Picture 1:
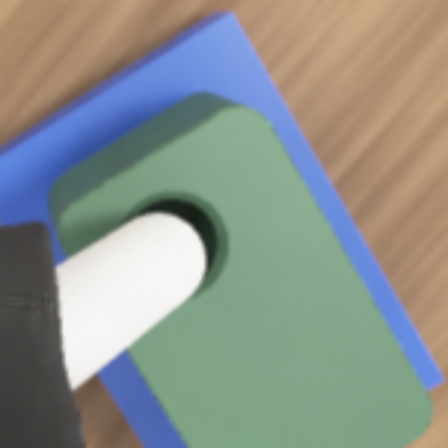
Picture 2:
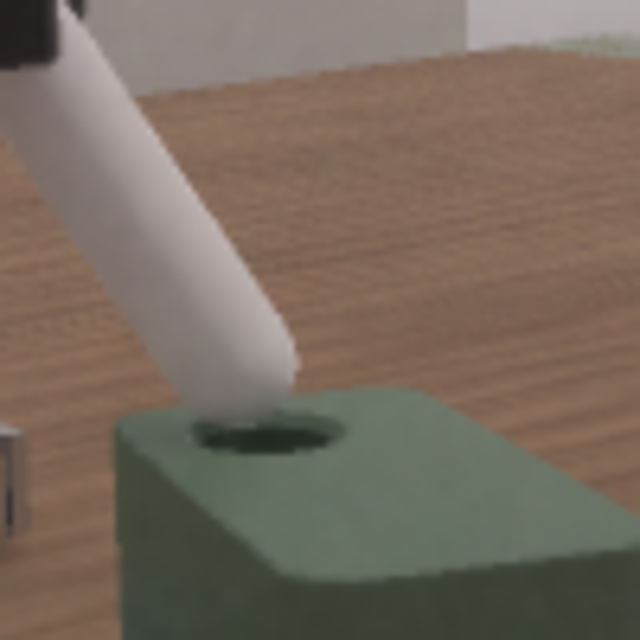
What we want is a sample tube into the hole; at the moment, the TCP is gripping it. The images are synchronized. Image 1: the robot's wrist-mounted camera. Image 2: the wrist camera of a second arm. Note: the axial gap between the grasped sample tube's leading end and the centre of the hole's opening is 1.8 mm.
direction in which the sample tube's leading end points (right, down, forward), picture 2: [0.56, 0.83, 0.00]
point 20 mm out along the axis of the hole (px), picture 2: (259, 240)
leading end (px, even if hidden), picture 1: (175, 248)

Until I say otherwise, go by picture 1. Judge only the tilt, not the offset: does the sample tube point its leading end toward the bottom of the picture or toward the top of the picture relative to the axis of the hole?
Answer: up
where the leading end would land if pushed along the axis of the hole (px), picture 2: (268, 431)
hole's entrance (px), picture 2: (266, 431)
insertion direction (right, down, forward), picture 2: [0.05, 0.99, 0.11]
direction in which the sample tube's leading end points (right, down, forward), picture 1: [0.49, -0.26, 0.83]
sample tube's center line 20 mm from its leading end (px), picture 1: (116, 289)
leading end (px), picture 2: (267, 414)
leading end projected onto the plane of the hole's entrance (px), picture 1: (173, 245)

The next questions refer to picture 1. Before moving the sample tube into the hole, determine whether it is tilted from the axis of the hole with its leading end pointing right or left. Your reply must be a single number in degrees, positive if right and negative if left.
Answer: 31

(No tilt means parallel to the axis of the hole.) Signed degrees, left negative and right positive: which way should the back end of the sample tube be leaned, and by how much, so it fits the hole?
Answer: +31°
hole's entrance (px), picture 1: (172, 247)
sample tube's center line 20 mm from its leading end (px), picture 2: (158, 253)
